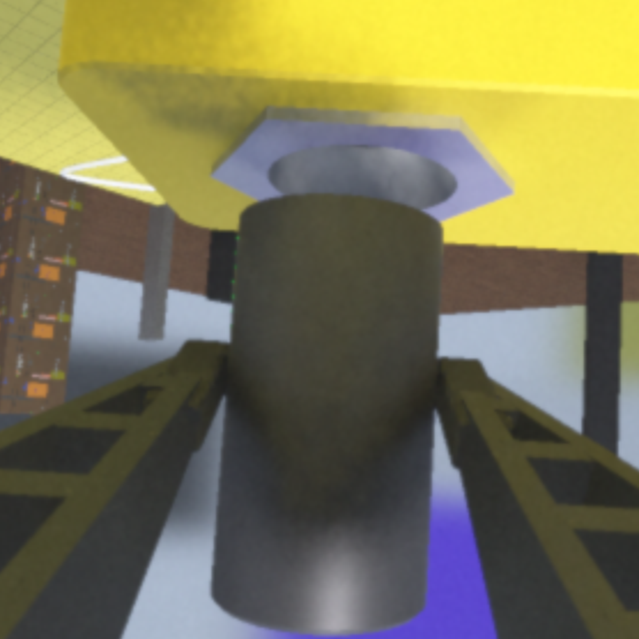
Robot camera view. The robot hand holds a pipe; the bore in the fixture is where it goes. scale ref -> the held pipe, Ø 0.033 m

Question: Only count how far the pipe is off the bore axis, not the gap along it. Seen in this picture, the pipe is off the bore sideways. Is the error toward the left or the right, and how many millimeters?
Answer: Toward the left, 3.0 mm
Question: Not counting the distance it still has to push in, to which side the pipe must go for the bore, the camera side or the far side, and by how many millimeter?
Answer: To the far side, 9.3 mm.
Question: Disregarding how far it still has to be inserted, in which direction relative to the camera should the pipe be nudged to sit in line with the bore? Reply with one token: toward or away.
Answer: away
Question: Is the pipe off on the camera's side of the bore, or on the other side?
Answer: the camera's side
